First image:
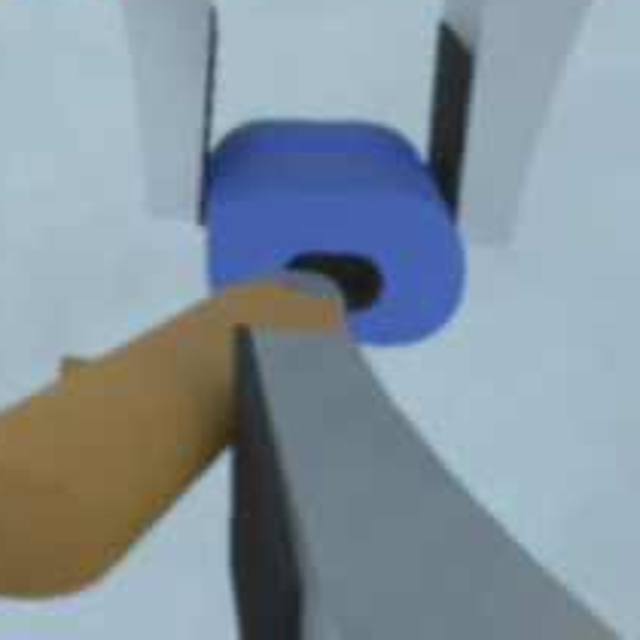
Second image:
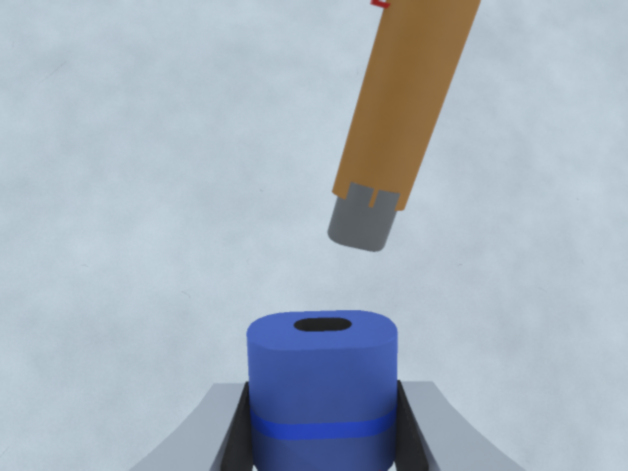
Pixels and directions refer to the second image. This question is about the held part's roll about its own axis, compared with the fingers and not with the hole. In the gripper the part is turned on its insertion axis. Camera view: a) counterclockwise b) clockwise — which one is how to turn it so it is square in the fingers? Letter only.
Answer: a
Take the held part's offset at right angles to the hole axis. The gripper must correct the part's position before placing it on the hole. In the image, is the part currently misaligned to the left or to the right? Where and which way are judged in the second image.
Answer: To the right
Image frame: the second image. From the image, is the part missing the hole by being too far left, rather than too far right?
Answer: No
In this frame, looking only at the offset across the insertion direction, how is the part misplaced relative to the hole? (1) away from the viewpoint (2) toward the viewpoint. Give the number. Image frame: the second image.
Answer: 2
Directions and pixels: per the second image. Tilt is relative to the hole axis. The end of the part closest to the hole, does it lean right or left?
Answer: It leans left.
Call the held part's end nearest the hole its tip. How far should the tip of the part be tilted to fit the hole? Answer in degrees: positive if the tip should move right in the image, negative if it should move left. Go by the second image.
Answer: +16°
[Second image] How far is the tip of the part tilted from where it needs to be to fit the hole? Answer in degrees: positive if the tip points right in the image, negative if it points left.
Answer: -16°
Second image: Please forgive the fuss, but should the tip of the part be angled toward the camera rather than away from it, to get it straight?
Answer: Yes
